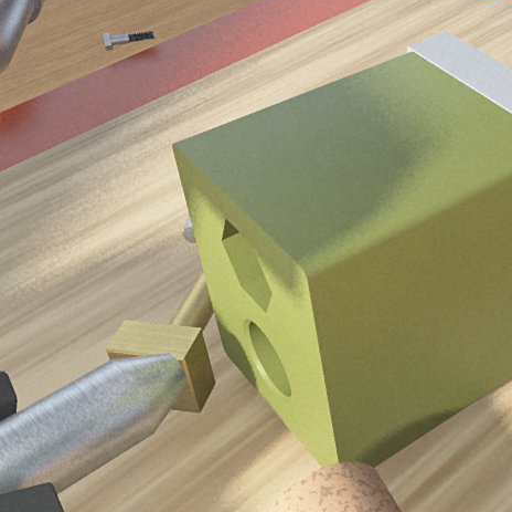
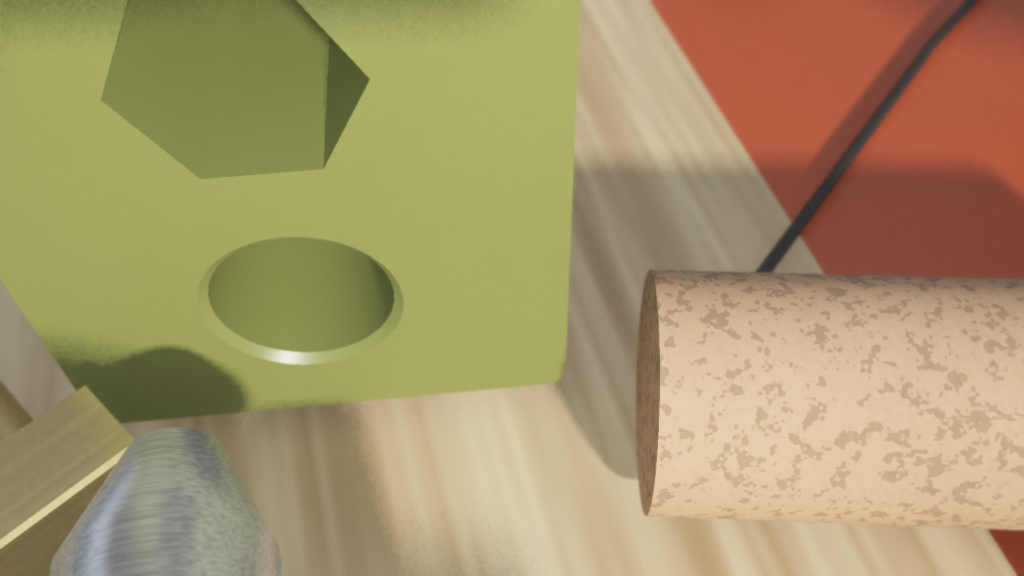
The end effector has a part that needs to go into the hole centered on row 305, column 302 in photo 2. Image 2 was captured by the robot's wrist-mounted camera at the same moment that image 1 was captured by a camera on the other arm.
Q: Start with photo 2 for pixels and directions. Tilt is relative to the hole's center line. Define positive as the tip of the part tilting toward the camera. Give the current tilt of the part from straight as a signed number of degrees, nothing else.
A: -1.7
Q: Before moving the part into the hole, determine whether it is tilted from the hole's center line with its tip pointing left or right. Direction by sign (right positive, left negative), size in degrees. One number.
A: -4.8
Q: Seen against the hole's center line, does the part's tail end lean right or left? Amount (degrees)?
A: 4.8° right
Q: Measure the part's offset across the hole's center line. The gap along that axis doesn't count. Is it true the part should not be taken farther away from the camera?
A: Yes
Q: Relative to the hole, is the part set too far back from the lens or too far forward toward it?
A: Too far back from the lens, 3.9 mm.
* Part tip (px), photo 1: [177, 369]
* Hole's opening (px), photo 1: [266, 361]
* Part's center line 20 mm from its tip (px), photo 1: [96, 417]
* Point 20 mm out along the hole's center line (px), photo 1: [187, 404]
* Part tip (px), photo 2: [175, 453]
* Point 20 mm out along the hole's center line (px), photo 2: [293, 466]
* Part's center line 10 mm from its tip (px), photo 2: [170, 547]
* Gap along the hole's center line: 17.0 mm
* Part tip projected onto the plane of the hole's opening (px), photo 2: [195, 318]
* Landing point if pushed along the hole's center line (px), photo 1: [243, 335]
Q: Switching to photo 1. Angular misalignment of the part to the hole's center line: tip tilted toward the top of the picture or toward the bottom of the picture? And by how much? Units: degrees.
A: 3.5° up
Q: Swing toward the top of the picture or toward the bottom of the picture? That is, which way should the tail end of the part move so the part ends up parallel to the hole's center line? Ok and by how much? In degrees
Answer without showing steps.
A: 3.5° up
